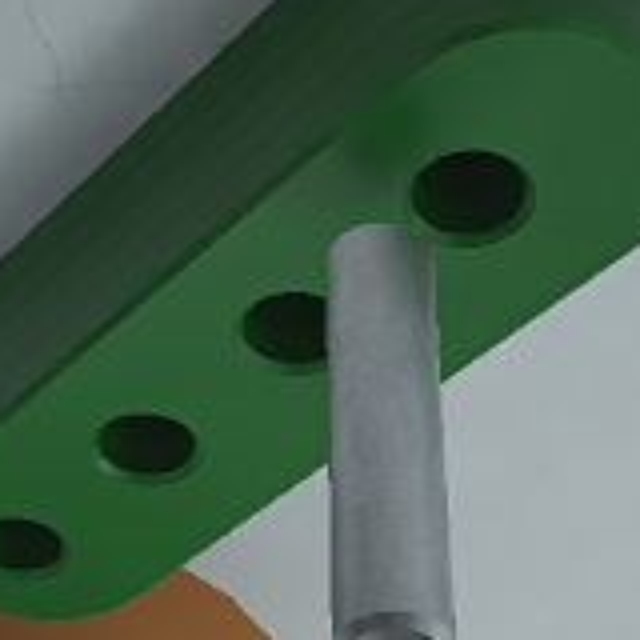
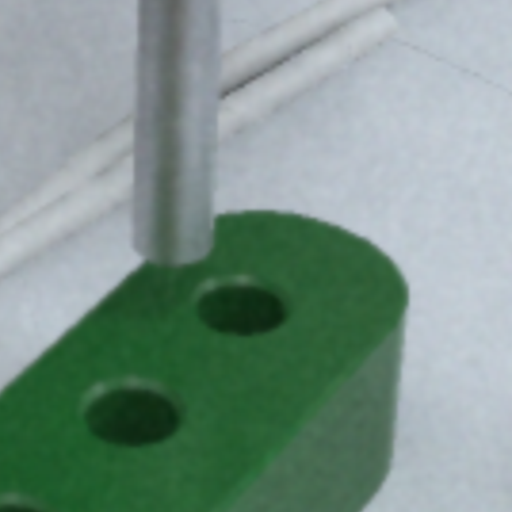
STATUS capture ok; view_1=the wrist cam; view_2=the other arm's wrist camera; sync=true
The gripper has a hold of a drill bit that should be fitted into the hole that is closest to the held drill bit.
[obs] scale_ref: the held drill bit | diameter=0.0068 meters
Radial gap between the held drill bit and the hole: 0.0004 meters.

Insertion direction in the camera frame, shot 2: [-0.01, 0.84, 0.54]
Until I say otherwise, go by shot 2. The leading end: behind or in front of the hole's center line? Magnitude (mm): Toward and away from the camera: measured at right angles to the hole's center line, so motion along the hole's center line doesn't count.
In front, 0.6 mm
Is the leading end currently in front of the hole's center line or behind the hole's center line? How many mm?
In front, 0.6 mm
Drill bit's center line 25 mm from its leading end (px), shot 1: (391, 567)
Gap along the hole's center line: 5.8 mm
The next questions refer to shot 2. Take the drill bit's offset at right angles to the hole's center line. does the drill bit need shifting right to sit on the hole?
yes
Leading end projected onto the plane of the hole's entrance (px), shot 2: (169, 304)
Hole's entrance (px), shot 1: (468, 200)
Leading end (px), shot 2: (171, 249)
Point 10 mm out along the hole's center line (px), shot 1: (476, 312)
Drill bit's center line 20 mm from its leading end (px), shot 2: (179, 40)
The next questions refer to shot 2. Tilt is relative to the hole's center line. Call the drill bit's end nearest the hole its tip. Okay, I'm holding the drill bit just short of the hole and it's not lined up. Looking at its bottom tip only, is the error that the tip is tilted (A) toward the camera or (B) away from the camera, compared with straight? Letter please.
A
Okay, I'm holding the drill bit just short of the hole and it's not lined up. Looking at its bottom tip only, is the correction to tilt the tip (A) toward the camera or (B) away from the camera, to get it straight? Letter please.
B
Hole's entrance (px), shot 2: (240, 304)
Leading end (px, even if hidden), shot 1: (378, 255)
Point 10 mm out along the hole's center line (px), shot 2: (246, 207)
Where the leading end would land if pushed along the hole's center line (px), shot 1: (377, 192)
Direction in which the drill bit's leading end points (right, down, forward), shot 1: [0.00, -0.80, 0.60]
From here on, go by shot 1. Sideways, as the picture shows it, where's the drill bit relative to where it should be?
Too far left
